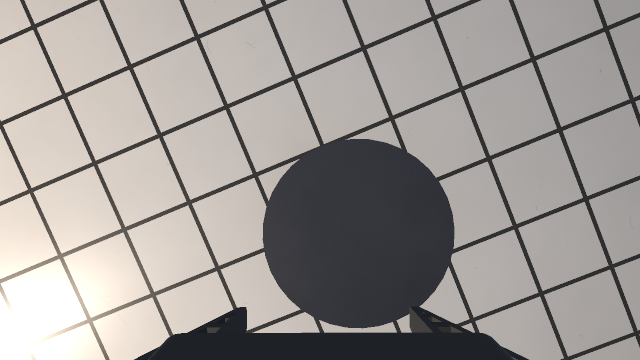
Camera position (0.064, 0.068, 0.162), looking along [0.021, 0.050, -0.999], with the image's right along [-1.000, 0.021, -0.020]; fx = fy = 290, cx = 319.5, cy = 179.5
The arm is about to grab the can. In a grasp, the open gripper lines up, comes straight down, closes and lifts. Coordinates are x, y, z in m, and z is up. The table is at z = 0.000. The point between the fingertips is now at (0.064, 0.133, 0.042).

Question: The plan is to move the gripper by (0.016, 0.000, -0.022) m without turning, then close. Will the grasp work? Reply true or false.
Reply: false

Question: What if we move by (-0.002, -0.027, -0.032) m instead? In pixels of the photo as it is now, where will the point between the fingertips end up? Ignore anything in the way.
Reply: (330, 235)

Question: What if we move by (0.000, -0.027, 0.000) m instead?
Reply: (326, 254)

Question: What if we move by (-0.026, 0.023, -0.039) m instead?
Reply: (374, 319)

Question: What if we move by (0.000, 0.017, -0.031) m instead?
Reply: (328, 316)
